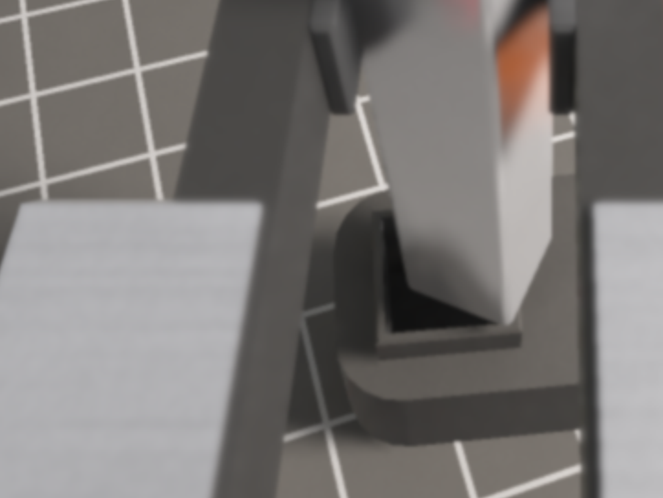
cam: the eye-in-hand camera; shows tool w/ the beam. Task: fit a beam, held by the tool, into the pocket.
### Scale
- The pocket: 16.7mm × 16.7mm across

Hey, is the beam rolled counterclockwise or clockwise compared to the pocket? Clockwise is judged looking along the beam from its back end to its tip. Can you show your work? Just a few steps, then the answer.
Across its tip, its midline runs from (430, 238) to (532, 278)
Matched to the pocket, that would run from (424, 264) to (536, 252)
So it's rolled about 29° clockwise
Answer: clockwise
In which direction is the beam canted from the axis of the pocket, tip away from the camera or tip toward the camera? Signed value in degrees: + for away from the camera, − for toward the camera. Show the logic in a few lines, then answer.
Tip at (480, 258)
50 mm back along its center line: (458, 27)
If it were straight, that would be at (486, 55)
The difference has a component of 29.1 px away from the camera
At about 8.37 px/mm, that's 29.1 / 8.37 = 3.5 mm
Its back end leans asin(3.5 / 50) = 4° that way, so its tip points toward the camera
Answer: -4
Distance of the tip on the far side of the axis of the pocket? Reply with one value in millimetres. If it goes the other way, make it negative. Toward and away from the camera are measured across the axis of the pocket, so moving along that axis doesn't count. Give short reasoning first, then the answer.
Tip at (480, 258), pocket at (445, 268)
Gap along the axis ≈ 2.5 mm
Pushed straight in, it lands at (480, 265)
Its miss has a component of 2.4 px away from the camera
Scale that way ≈ 6.96 px/mm
Offset = 2.4 / 6.96 = 0.3 mm
Answer: 0.3
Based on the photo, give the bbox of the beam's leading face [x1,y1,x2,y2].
[405, 194, 553, 327]
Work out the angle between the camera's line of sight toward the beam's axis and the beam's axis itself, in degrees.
27 degrees
